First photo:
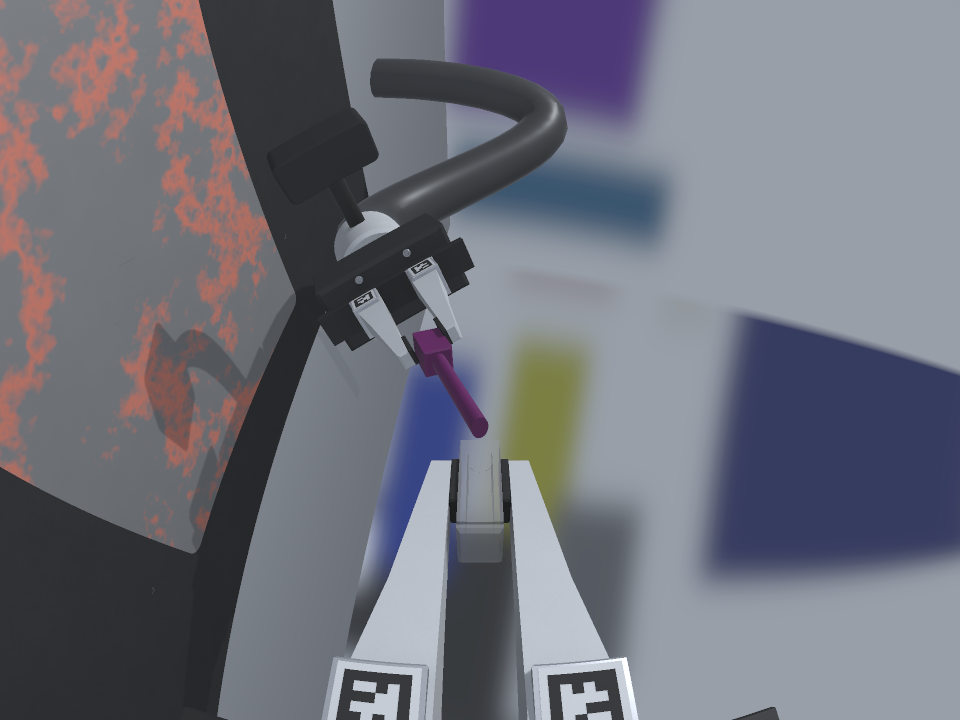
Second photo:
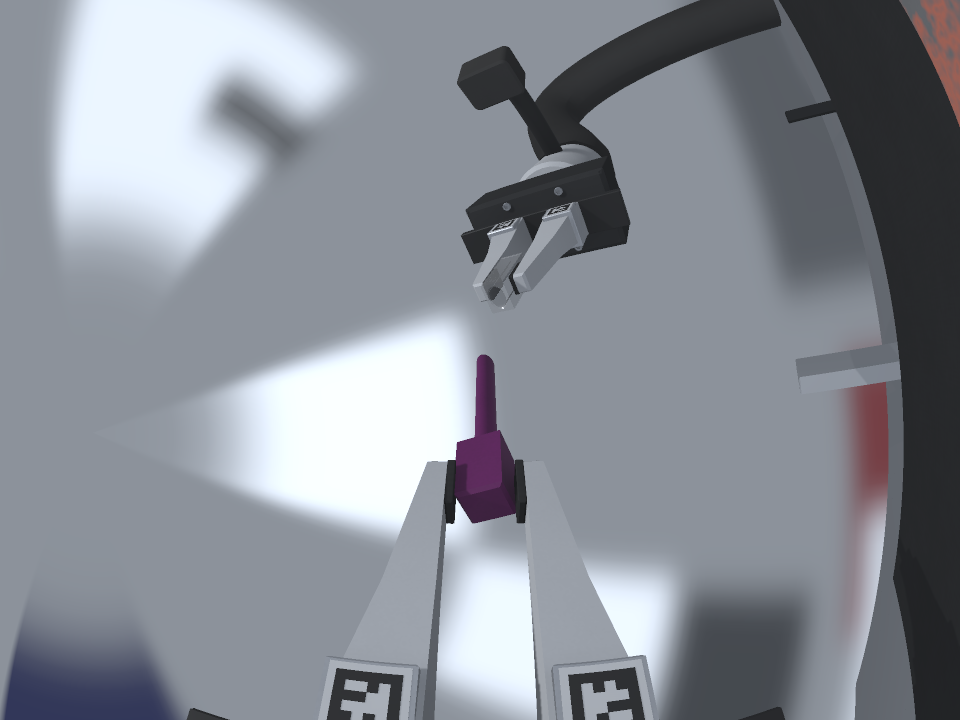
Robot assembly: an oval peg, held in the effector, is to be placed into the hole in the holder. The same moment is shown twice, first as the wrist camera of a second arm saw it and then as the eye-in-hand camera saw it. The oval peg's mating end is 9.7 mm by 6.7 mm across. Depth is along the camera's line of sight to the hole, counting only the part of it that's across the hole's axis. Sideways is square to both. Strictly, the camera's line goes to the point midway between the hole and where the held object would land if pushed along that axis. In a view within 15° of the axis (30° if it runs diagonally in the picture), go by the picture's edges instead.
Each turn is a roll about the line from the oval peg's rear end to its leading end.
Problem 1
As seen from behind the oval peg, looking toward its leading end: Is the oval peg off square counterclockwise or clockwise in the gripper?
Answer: counterclockwise
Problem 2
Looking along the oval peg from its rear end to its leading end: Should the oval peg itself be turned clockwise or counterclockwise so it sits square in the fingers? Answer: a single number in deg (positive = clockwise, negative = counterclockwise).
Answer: 20
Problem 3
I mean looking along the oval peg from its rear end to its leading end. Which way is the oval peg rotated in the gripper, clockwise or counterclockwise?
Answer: counterclockwise
